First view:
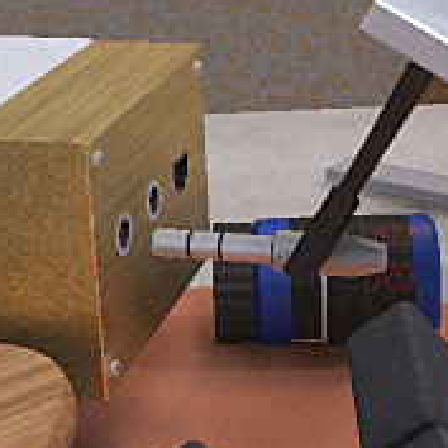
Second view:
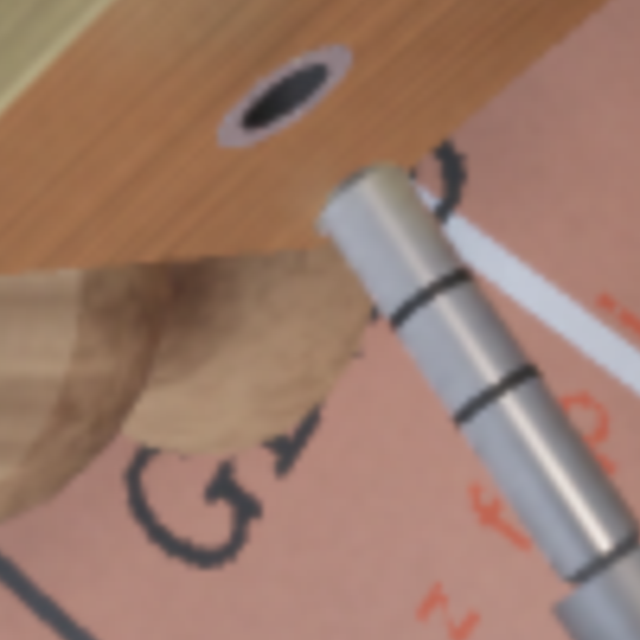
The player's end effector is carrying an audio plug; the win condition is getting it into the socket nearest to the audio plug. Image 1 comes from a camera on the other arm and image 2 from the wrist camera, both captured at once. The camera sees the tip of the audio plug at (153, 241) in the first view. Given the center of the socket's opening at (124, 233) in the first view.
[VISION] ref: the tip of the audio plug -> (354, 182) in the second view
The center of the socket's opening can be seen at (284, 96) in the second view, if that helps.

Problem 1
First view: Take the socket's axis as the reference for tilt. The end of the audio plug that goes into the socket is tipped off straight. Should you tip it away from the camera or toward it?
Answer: toward
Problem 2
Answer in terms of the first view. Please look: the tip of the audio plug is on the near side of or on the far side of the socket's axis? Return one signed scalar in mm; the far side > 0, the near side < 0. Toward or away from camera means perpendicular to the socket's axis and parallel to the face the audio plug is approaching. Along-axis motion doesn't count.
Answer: +0.6
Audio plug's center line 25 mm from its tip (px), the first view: (256, 249)
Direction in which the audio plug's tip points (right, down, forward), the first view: [-0.96, -0.06, 0.29]
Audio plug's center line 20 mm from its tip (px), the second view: (522, 436)
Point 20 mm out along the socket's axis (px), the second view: (457, 341)
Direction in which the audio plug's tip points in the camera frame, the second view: [-0.56, -0.82, 0.10]
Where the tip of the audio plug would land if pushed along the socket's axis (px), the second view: (295, 98)
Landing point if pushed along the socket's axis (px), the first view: (124, 239)
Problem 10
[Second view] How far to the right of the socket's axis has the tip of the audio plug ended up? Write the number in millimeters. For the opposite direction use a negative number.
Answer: +0.5
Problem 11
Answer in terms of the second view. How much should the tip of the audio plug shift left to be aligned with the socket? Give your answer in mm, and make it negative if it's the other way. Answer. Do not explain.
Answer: +0.5
